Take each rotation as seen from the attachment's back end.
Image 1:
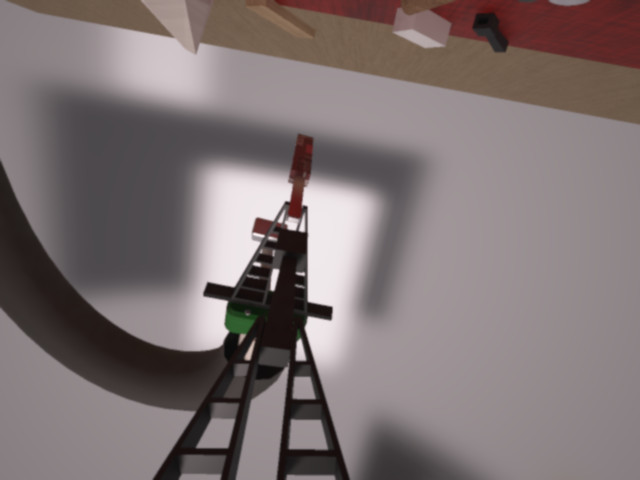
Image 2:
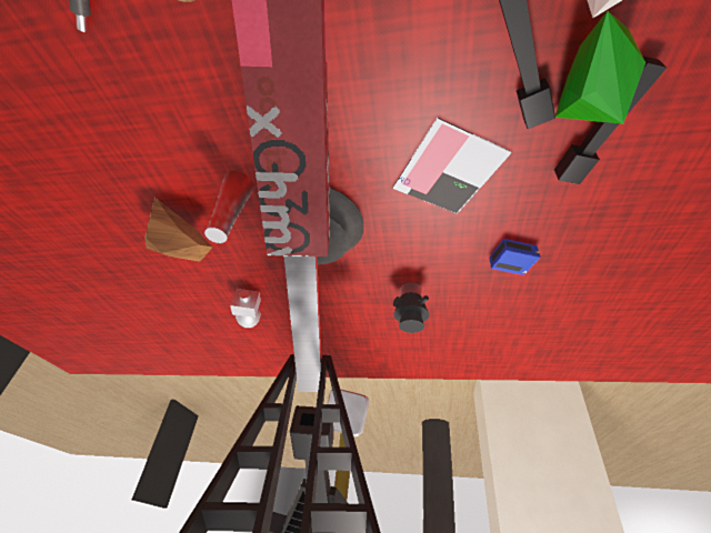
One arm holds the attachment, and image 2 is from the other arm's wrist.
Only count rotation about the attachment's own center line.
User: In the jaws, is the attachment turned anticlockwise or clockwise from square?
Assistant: Clockwise
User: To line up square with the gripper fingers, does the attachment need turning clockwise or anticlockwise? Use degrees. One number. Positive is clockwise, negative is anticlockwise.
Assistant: -9
